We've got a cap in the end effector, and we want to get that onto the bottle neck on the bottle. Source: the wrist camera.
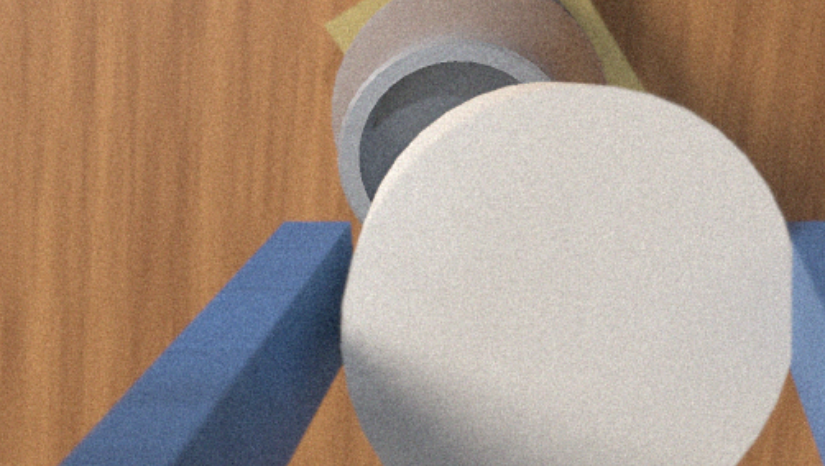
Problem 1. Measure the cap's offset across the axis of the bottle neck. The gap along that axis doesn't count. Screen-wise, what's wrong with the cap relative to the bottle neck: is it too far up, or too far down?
It's too far down on the screen.

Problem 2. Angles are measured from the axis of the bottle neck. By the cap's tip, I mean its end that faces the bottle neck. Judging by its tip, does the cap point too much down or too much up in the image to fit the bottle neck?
down

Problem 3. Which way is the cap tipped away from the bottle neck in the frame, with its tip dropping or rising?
dropping

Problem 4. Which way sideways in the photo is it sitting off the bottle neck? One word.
right

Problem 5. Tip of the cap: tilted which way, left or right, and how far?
8° to the left

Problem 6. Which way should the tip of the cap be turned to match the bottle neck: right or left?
Right

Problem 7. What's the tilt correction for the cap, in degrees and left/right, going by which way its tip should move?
8° right
